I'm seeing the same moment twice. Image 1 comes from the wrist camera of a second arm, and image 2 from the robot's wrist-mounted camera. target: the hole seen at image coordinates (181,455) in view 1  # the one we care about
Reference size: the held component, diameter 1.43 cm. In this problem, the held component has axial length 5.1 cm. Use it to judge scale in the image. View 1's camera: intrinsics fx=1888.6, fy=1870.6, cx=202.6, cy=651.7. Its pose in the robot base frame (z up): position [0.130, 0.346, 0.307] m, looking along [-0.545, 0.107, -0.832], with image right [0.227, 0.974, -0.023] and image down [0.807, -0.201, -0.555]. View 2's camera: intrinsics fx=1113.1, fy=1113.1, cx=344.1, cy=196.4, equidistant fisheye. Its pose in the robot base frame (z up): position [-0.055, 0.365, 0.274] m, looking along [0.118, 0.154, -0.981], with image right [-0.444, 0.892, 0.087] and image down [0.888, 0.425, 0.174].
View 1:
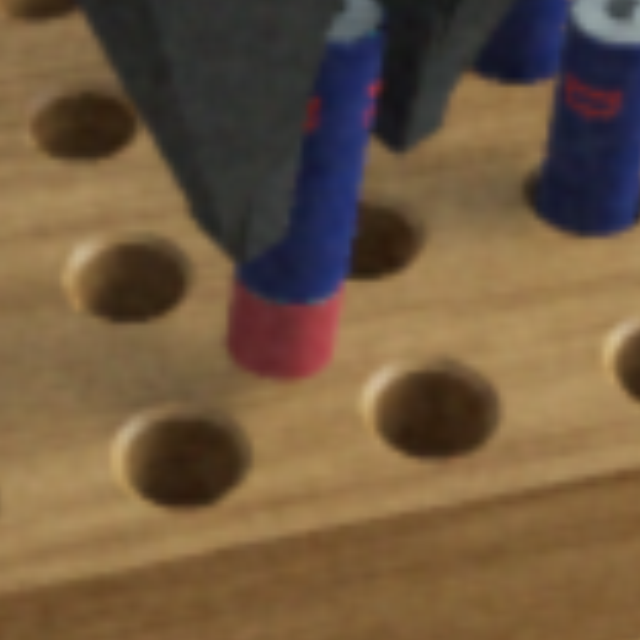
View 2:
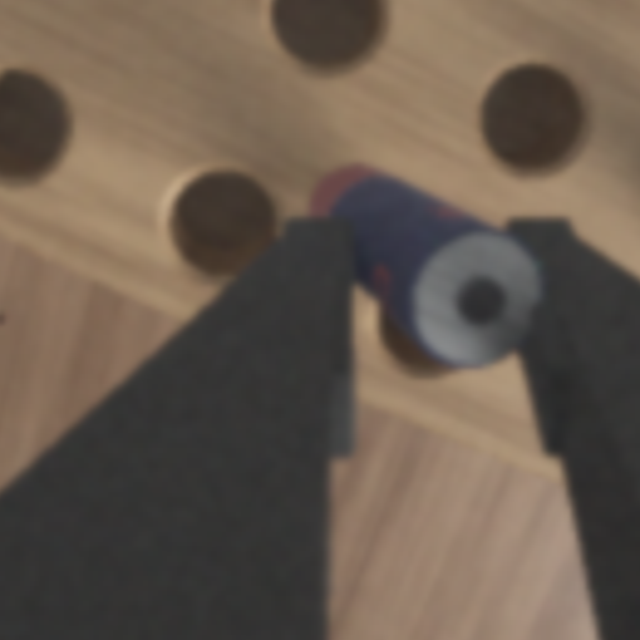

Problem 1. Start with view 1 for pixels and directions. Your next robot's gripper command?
Tilt the held component's rear end 5° left and 6° to the near side, pivoting on its leading end. Shift the held component 13.0 mm left and 13.8 mm to the near side. Then guide it straight in.
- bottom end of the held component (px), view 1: [279, 346]
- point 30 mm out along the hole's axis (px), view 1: [173, 292]
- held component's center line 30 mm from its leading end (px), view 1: [305, 156]
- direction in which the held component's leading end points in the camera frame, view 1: [-0.07, 0.64, 0.77]
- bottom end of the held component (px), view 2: [356, 214]
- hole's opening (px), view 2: [222, 225]
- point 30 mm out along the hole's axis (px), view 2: [217, 276]
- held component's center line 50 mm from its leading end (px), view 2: [478, 299]
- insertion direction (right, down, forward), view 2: [-0.09, -0.17, 0.98]
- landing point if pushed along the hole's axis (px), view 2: [352, 206]
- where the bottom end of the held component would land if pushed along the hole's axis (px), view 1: [278, 375]
